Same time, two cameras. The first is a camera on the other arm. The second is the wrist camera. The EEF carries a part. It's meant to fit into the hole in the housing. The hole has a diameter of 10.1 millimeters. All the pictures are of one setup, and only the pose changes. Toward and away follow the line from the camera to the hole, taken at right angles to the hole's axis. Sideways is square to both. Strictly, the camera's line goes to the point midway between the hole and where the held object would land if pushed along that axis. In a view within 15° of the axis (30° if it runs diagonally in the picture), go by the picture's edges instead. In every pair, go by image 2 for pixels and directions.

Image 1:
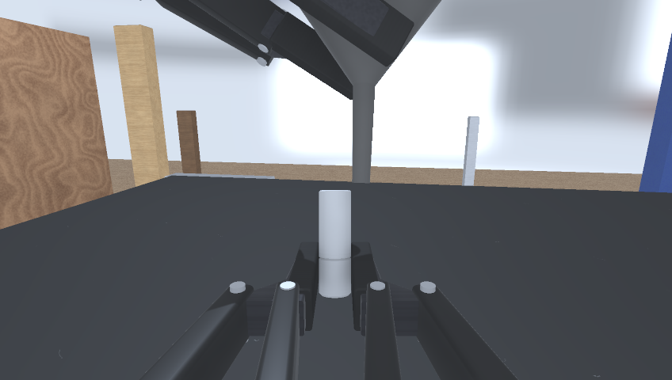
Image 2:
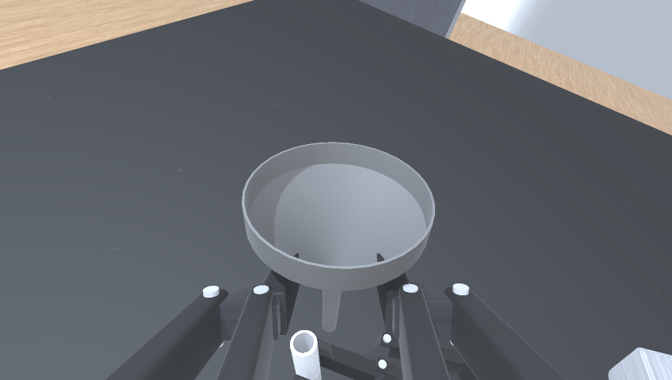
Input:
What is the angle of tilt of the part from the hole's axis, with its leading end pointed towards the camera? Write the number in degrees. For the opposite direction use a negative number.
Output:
0
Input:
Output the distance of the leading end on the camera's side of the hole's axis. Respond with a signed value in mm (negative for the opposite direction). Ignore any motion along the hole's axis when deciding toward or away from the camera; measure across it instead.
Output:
-4.9
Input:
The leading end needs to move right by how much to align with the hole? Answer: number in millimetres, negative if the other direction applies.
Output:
-13.2
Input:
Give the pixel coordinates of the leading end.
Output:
[329, 325]

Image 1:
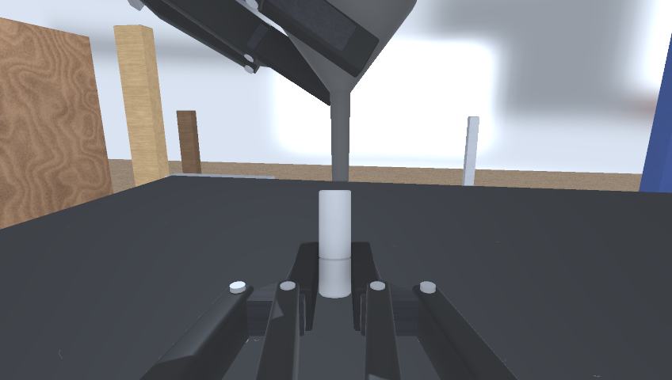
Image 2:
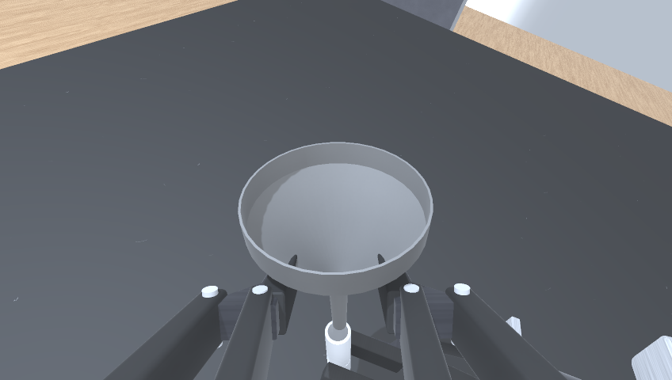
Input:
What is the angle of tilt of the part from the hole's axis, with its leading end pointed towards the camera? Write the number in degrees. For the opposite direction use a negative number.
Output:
0
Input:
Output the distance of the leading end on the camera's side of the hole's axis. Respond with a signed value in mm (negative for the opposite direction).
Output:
-2.0
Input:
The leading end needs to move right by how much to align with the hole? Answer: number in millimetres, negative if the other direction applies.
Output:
-0.9
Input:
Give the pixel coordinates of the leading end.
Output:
[339, 323]

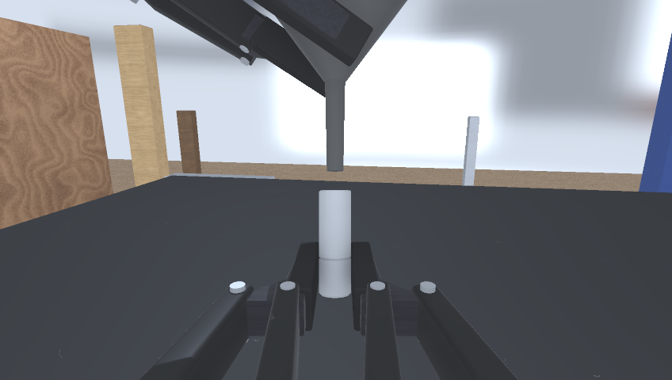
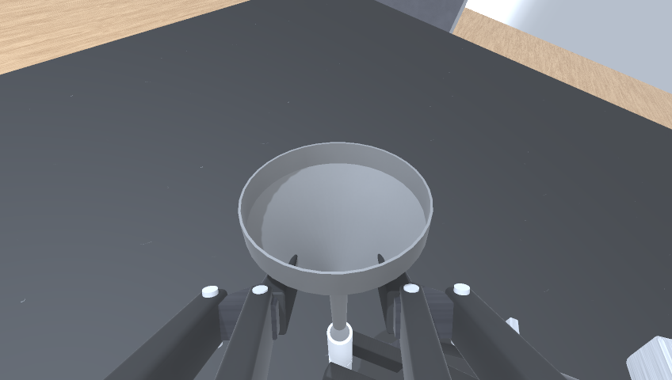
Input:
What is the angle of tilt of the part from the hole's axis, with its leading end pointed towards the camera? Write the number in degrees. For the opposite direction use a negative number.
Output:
0
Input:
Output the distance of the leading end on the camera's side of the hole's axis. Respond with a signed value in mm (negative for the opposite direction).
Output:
0.0
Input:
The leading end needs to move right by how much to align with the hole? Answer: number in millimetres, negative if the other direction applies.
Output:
0.0
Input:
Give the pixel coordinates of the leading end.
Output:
[339, 323]

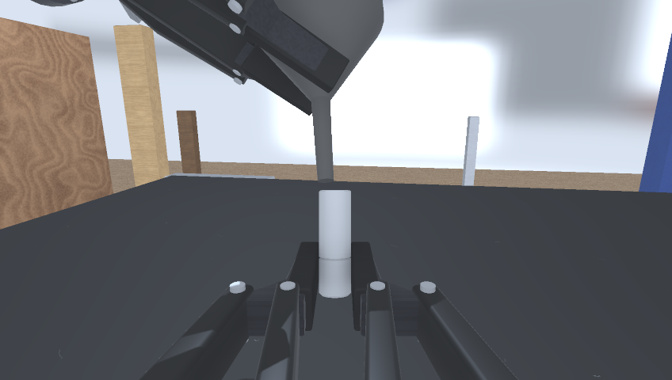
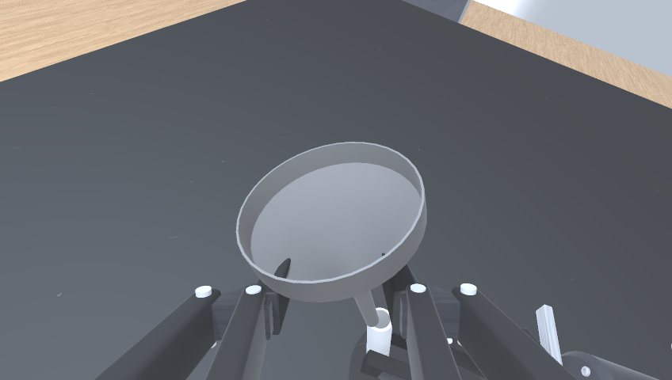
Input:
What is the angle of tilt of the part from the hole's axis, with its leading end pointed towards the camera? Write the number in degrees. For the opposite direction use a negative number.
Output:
-2
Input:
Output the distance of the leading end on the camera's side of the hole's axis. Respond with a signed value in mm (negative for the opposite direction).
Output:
+3.4
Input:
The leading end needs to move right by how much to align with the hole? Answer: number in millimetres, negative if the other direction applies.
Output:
+4.0
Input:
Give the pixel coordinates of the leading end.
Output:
[372, 320]

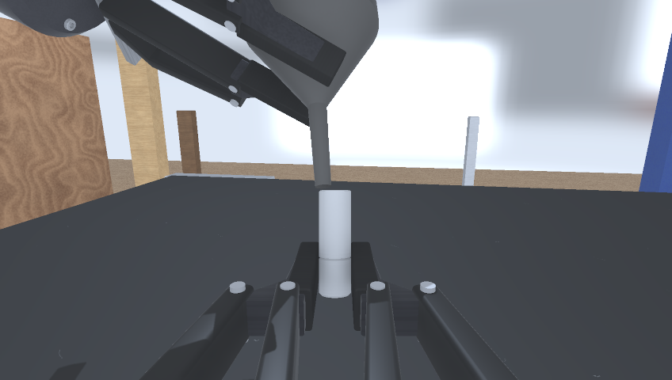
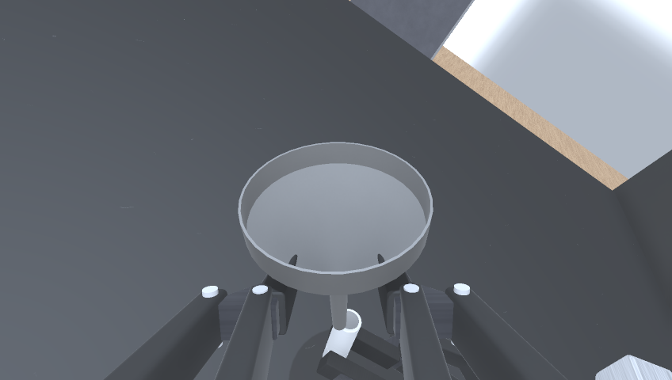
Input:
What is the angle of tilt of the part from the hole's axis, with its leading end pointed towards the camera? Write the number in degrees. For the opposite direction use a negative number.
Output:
-6
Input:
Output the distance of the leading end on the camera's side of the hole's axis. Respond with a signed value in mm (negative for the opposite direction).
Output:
+5.3
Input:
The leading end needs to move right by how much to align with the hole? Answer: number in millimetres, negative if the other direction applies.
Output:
+3.8
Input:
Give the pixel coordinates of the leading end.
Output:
[339, 323]

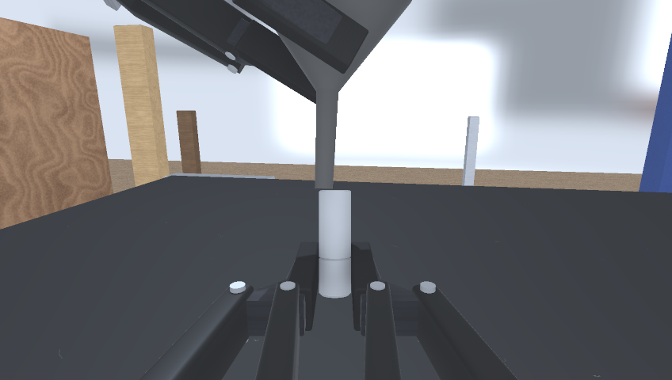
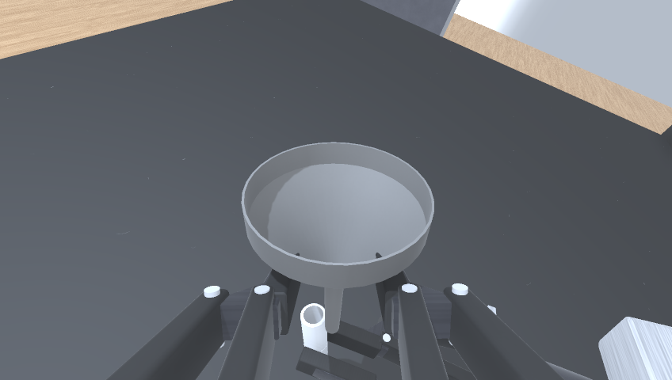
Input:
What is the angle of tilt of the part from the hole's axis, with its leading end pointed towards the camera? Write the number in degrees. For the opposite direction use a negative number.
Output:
+1
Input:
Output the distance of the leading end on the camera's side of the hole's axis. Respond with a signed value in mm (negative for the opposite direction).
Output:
+7.6
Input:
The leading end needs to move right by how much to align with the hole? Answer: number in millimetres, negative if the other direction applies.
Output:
-8.9
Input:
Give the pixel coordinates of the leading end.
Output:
[332, 327]
